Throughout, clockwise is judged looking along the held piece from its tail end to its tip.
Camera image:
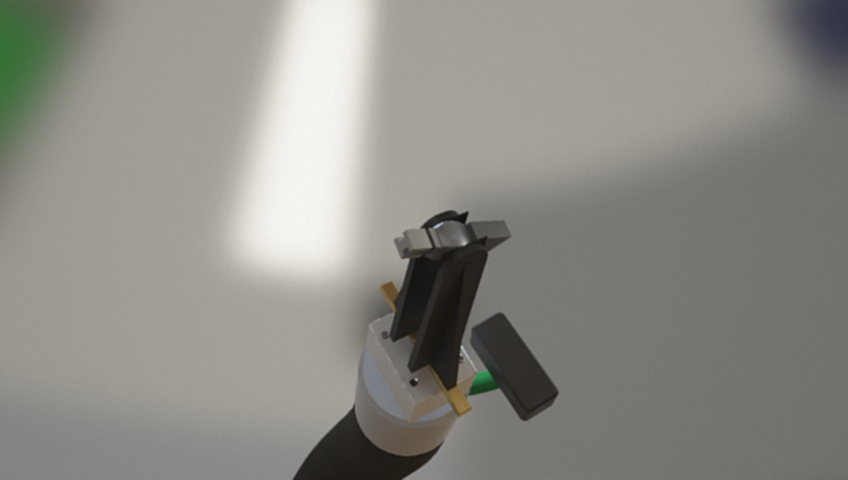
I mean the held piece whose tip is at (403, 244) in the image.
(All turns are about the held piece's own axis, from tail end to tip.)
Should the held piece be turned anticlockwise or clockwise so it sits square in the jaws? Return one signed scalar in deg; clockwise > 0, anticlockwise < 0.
15
